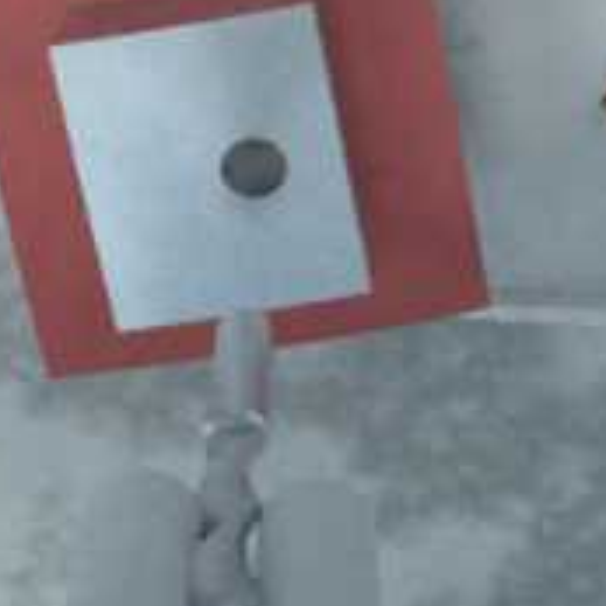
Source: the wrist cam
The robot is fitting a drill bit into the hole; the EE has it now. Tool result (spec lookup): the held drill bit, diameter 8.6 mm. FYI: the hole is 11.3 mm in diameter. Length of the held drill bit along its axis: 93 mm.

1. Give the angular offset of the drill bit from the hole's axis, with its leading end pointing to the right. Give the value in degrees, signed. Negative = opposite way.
1
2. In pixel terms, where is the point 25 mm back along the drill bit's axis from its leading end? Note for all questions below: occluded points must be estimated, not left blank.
(240,391)
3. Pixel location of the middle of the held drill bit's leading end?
(245,330)
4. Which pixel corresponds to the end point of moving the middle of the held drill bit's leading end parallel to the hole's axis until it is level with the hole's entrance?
(248,254)
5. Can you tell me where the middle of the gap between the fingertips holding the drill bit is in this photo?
(230,517)
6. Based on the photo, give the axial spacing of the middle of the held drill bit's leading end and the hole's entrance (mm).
29.5
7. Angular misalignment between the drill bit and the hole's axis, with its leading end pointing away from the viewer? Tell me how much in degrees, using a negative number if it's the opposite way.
7
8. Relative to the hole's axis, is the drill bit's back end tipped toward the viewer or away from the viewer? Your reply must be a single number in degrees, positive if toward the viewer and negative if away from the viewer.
7
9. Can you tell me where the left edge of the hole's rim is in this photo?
(220,166)
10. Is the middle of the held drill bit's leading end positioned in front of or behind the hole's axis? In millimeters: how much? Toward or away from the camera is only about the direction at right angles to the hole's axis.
16.5 mm behind
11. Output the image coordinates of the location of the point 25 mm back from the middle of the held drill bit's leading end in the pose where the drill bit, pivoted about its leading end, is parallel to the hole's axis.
(241,408)
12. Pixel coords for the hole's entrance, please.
(254,168)
